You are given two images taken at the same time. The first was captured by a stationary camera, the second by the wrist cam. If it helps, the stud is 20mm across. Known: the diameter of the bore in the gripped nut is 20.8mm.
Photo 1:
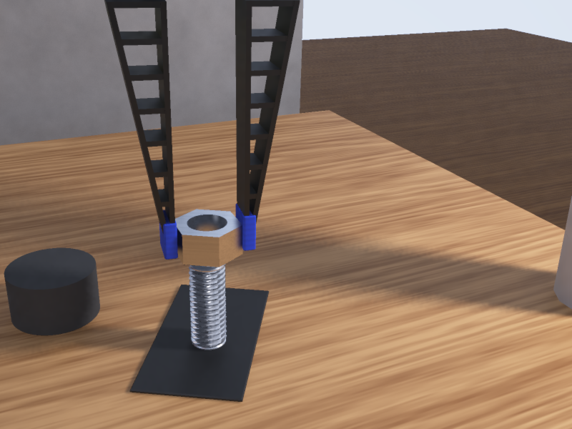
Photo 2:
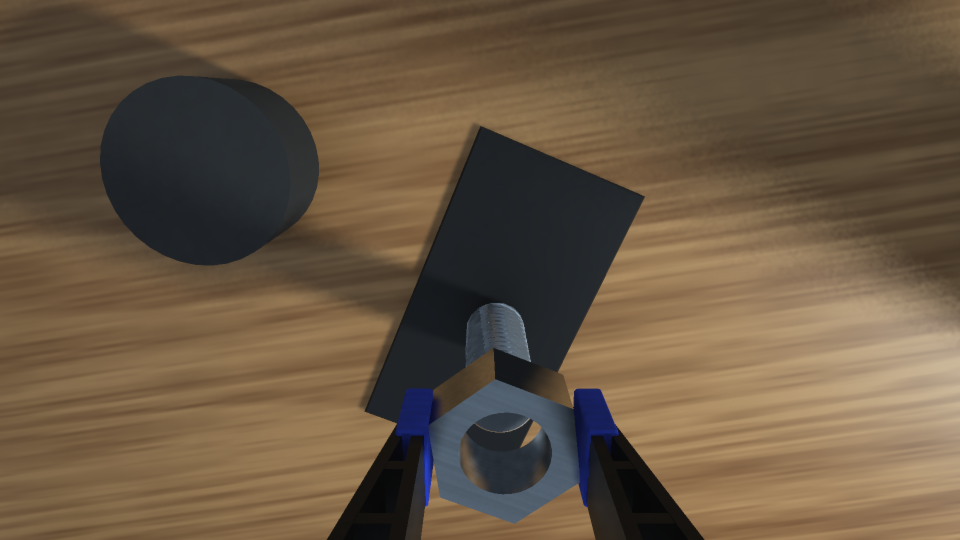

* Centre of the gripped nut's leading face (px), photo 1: x=207, y=252
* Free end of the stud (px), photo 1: x=207, y=261
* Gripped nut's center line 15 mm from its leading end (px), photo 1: x=207, y=226
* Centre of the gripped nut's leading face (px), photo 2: x=502, y=415
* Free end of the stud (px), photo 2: x=500, y=400
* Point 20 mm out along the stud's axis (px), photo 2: x=502, y=444
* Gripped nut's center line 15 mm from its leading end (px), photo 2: x=504, y=449
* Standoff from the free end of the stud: 5.9 mm
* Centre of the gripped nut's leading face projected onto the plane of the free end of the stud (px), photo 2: x=501, y=403
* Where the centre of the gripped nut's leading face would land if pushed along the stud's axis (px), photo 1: x=208, y=262
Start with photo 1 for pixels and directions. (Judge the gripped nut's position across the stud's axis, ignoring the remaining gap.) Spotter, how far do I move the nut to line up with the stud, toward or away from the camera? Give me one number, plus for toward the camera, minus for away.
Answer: -0.6 mm
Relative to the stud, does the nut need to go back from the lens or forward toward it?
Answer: Back from the lens, 0.6 mm.
